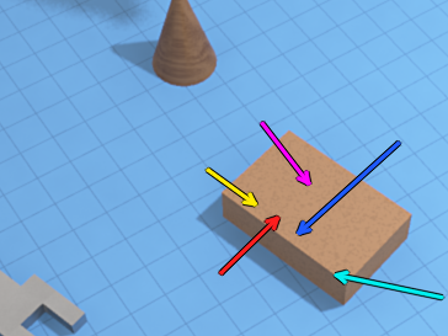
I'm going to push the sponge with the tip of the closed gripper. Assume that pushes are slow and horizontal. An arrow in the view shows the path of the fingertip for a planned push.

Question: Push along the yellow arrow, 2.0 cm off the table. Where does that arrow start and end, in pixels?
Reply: From (207, 169) to (254, 203)

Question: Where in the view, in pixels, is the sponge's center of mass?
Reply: (315, 215)

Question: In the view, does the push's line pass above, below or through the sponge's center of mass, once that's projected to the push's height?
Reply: Below it

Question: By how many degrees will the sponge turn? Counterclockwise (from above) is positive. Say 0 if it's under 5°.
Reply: 16
